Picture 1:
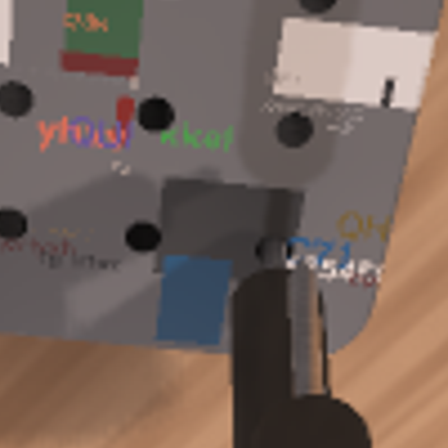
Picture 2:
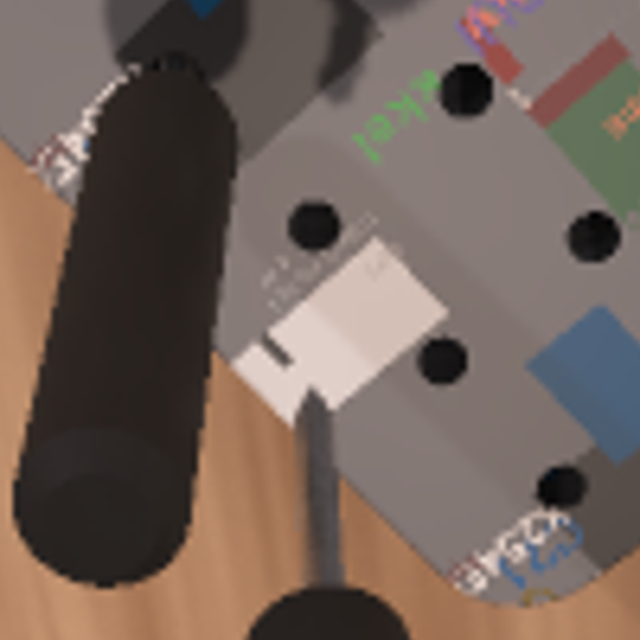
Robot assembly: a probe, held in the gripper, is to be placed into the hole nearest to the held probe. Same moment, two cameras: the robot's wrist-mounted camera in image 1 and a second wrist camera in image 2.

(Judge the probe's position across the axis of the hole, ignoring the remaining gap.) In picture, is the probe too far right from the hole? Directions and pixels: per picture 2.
Yes
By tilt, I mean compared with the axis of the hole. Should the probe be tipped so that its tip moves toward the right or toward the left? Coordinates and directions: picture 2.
Its tip should move toward the right.
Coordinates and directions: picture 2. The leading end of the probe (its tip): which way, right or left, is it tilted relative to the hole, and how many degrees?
Left, 4°
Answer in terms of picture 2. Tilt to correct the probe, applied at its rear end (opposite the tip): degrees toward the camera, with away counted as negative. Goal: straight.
2°
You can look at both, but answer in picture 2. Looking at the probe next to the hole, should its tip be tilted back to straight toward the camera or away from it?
Its tip should be tilted back away from the camera.
